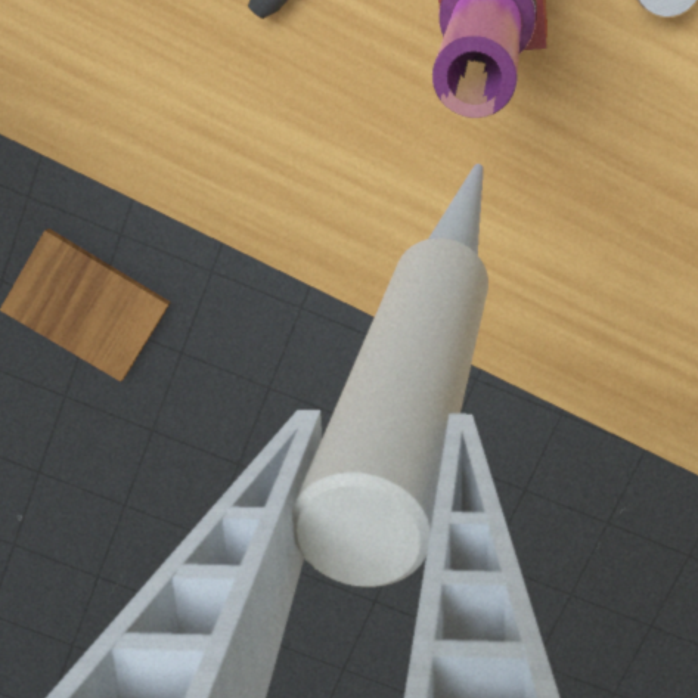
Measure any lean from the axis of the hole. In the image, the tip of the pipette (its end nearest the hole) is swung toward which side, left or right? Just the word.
right

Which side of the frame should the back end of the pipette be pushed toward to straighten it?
Right

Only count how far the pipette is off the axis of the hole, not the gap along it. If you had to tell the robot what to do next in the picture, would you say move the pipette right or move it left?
I'd say move it left.

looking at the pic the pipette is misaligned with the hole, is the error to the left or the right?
to the right

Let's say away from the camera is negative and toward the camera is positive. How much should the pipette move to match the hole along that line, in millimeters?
+18.8 mm

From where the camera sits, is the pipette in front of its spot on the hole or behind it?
behind
